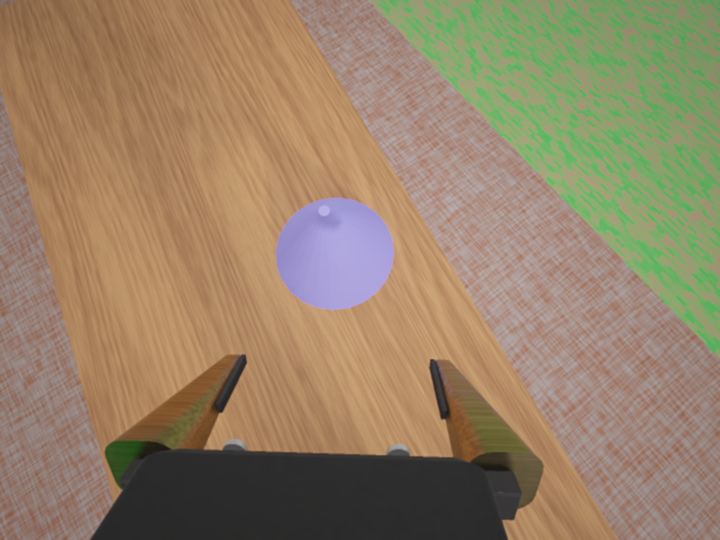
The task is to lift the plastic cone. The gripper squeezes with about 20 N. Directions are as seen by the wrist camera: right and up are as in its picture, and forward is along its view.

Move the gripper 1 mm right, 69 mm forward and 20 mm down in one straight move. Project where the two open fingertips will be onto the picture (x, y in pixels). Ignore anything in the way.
(289, 363) and (406, 366)

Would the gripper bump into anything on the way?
No
